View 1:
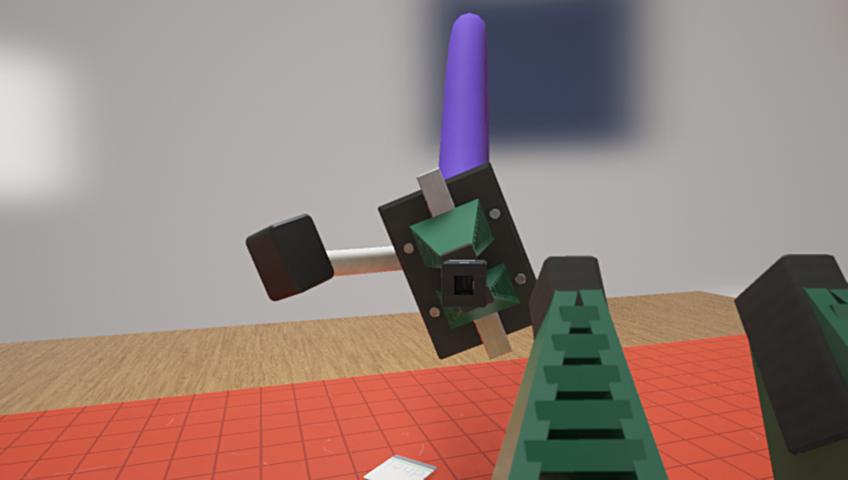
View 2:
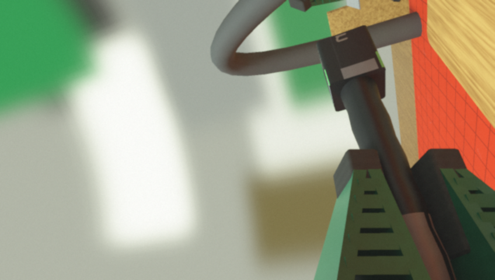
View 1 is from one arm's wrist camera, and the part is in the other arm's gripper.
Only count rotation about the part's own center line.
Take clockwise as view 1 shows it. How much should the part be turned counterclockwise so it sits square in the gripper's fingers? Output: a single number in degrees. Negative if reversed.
21

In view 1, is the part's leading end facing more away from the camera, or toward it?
Toward

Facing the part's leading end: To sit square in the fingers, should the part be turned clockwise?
No
